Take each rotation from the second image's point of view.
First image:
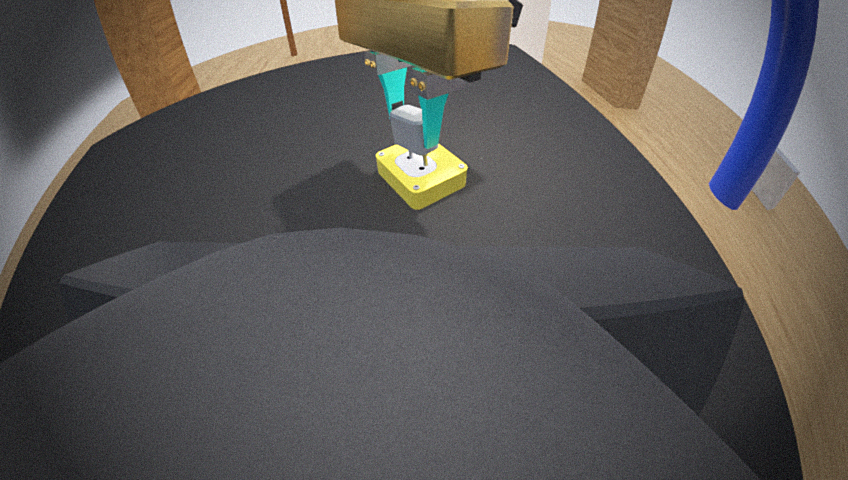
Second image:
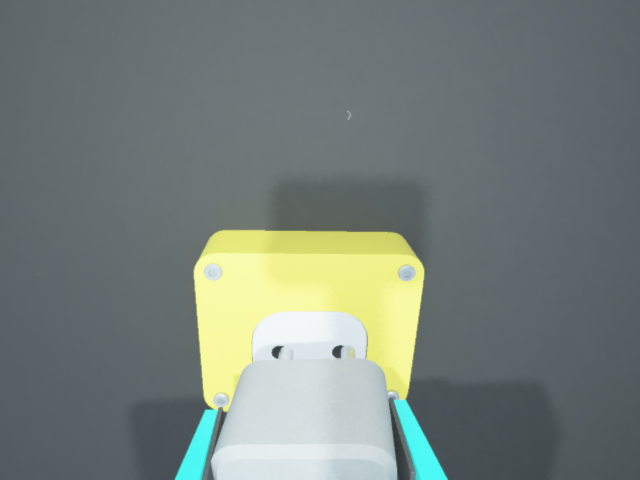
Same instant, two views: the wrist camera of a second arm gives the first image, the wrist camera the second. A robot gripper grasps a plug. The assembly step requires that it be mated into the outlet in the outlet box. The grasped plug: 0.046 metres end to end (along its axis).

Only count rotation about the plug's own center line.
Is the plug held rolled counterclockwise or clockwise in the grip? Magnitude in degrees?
3° counterclockwise
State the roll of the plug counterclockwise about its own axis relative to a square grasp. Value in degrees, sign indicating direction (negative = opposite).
3
